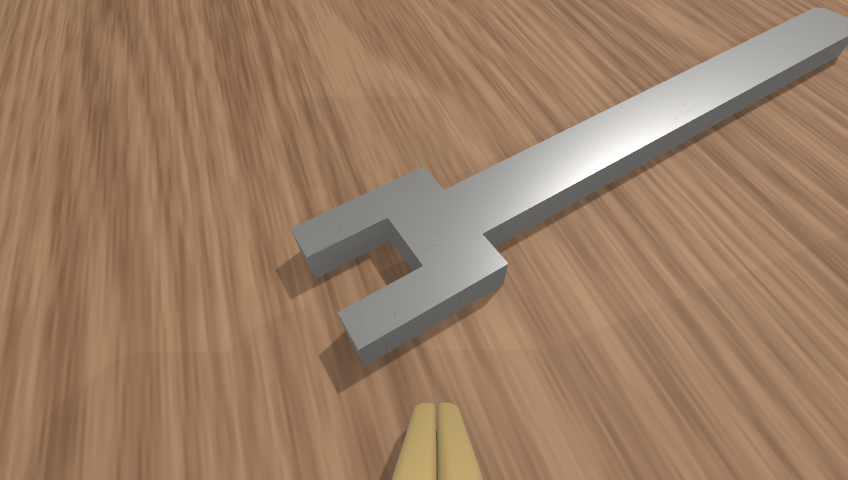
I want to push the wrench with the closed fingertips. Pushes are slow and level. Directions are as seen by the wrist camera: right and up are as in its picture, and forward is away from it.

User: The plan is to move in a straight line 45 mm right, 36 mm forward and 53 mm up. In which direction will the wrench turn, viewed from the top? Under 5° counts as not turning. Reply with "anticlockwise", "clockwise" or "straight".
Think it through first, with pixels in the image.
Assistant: The push goes from (436, 415) to (583, 192).
In the image, it goes mostly up.
The center of mass is at (610, 144).
The push's line passes through the center of mass.
Pushing up, through the center of mass, slides it with almost no turn.
Answer: straight

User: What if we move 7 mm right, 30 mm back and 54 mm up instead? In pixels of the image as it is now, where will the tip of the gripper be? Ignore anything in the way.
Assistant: (489, 142)
